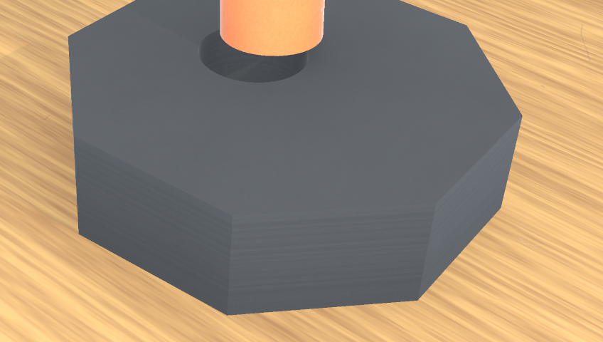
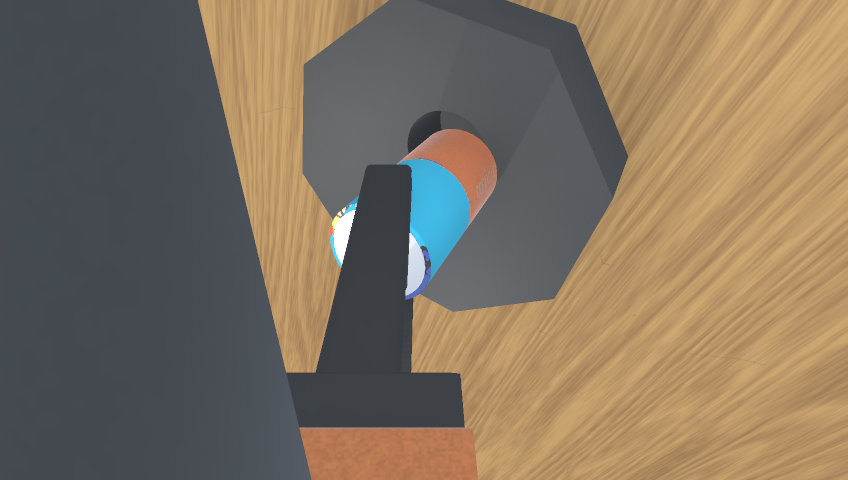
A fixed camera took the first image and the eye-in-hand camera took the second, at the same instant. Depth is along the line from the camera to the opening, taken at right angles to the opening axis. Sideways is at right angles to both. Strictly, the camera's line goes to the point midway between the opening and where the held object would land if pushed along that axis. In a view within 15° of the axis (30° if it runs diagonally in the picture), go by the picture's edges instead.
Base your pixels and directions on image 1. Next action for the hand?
Tilt the gripped battery's rear end 2° right and 4° closer to the camera, pivoting on its tip. Move the gripped battery 4 mm left and 4 mm closer to the camera. Then slide it straight in.
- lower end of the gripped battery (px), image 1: [271, 34]
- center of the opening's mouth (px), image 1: [253, 52]
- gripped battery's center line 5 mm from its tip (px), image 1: [271, 15]
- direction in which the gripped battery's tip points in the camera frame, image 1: [-0.04, 0.84, 0.53]
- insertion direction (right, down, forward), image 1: [-0.08, 0.80, 0.59]
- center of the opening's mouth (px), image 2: [446, 154]
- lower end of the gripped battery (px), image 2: [456, 169]
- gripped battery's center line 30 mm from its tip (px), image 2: [415, 214]
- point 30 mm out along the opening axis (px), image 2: [398, 200]
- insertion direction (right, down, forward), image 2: [0.46, -0.54, 0.71]
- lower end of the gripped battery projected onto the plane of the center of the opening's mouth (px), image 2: [461, 164]
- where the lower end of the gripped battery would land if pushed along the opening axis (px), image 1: [270, 46]
